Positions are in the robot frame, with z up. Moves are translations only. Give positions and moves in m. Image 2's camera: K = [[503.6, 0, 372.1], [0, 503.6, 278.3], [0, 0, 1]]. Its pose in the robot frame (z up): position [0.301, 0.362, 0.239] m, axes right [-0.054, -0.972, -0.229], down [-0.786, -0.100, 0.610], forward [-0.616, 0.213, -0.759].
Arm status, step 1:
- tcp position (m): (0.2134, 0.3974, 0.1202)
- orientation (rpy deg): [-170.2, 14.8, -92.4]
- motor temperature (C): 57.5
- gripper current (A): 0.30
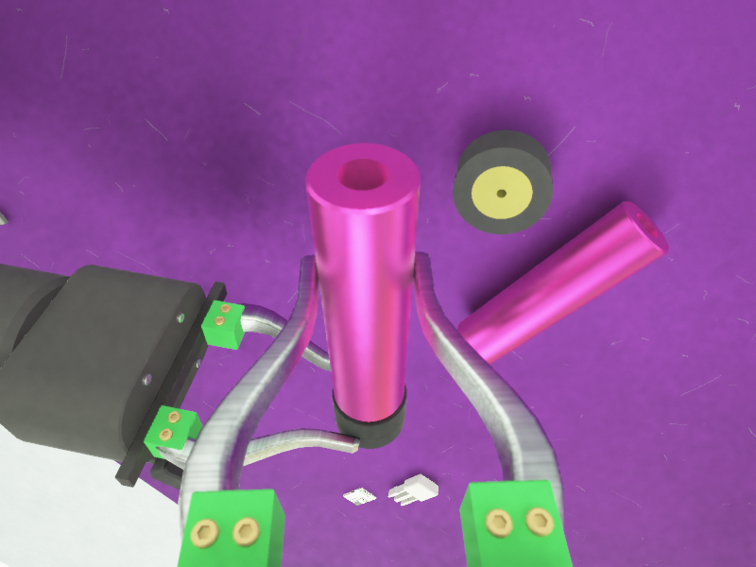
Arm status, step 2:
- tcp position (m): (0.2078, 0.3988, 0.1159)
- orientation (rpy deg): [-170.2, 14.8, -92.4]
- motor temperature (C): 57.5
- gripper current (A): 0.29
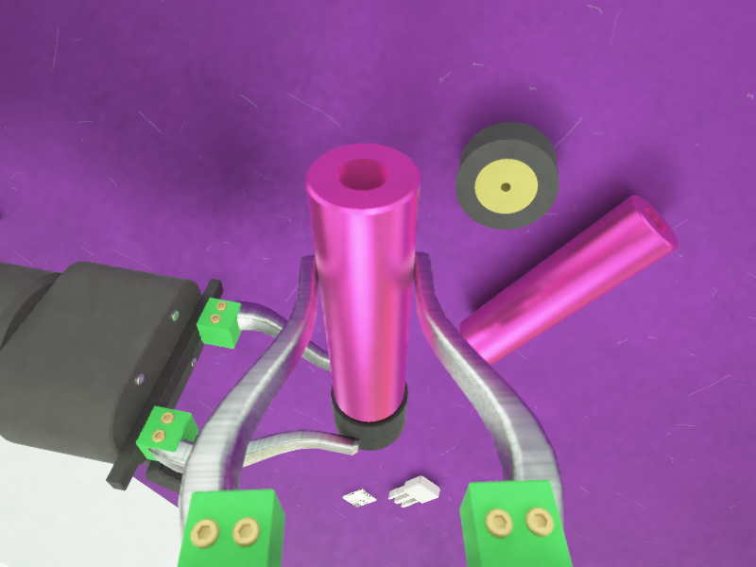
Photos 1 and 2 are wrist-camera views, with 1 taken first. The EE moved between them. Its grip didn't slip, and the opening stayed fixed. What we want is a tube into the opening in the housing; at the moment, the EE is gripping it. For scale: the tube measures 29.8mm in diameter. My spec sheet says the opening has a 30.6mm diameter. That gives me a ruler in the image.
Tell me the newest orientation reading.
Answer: [-170.2, 14.8, -92.4]

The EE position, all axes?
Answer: (0.2078, 0.3988, 0.1159)

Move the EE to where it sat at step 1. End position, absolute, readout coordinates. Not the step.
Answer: (0.2134, 0.3974, 0.1202)
